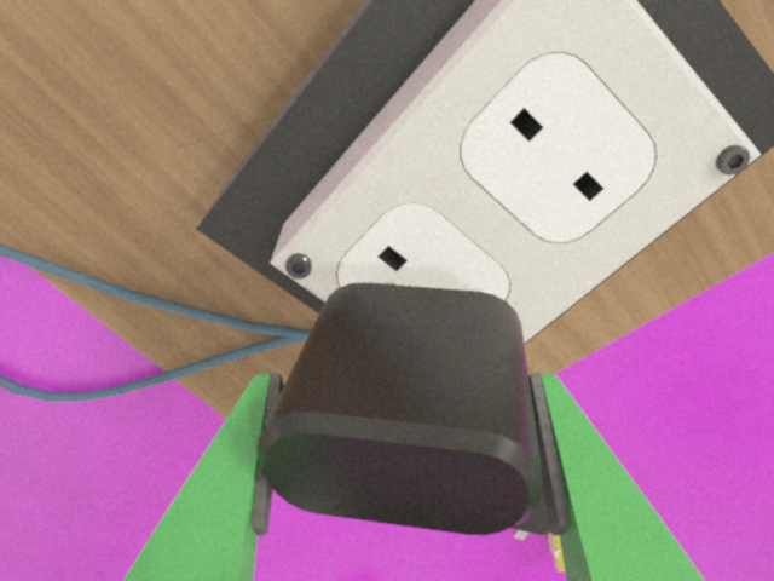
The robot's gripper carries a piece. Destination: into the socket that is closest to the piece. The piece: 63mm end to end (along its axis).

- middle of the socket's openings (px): x=423, y=283
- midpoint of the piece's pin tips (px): x=425, y=291
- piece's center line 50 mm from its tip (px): x=402, y=426
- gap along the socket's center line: 4 mm

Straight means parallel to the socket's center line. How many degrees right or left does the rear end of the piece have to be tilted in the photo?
8° right.

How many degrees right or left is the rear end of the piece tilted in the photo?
8° left.

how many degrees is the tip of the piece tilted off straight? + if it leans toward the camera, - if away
-4°

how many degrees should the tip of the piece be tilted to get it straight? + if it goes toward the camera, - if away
+4°

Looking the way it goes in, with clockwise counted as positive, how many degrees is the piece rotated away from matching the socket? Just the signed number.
-41

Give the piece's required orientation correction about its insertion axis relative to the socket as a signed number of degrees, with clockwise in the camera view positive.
41°

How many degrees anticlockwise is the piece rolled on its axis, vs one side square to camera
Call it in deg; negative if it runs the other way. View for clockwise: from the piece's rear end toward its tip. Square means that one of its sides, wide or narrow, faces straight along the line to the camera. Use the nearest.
6
